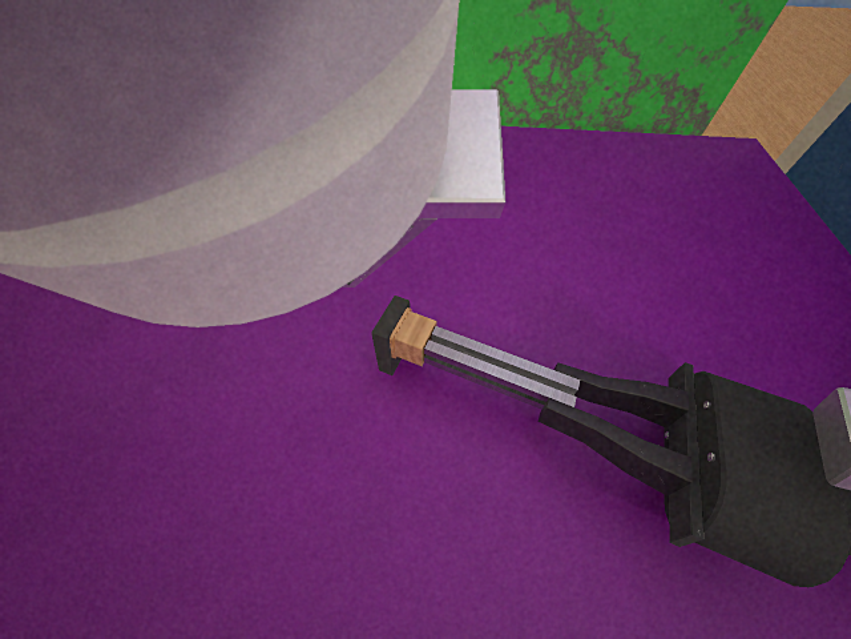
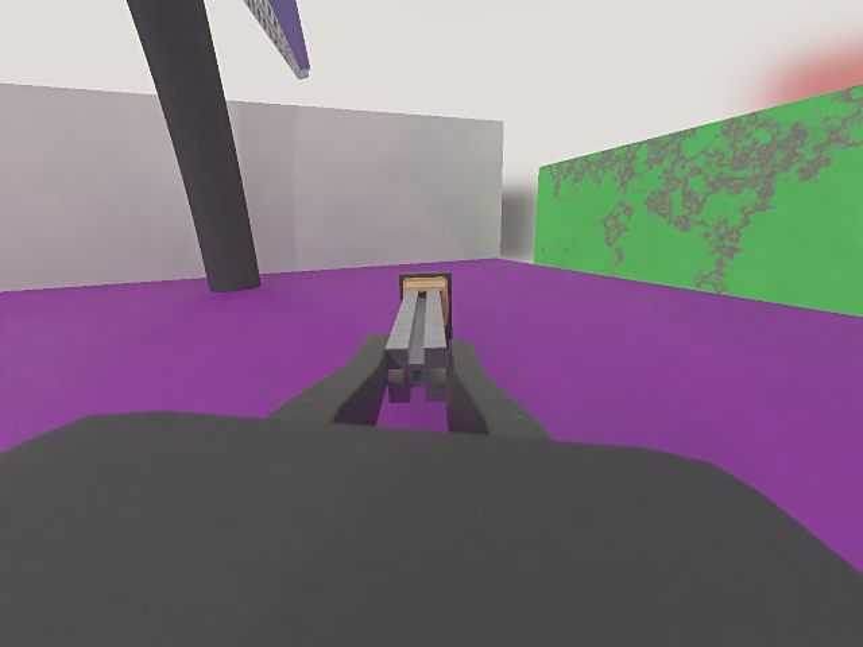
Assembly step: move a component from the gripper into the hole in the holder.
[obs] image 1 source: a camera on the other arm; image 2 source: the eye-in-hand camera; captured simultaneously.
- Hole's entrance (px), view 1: (429, 344)
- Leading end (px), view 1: (430, 344)
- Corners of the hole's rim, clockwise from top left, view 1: (435, 325), (434, 340), (423, 362), (423, 348)
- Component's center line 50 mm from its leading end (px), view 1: (497, 370)
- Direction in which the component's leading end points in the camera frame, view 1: [-0.91, -0.34, 0.22]
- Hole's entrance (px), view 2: (425, 307)
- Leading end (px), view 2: (423, 305)
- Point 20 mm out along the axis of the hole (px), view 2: (424, 315)
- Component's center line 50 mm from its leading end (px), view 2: (421, 329)
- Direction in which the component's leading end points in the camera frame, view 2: [0.00, -0.29, 0.96]
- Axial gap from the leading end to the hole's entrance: 1 mm
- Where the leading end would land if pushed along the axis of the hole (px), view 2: (423, 304)
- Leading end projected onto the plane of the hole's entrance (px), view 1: (428, 343)
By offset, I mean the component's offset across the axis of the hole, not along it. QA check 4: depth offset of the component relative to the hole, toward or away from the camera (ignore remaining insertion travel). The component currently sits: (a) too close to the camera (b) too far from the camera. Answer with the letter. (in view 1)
a
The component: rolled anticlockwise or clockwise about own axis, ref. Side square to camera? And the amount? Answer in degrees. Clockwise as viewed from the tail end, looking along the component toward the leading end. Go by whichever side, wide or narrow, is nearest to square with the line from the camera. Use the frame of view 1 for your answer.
Clockwise, 29°
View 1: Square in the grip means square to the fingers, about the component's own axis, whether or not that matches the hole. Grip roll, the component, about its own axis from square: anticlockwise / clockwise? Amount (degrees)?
Anticlockwise, 7°
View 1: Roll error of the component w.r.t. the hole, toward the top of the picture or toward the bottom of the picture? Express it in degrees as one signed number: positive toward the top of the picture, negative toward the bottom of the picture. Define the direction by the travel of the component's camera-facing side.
0
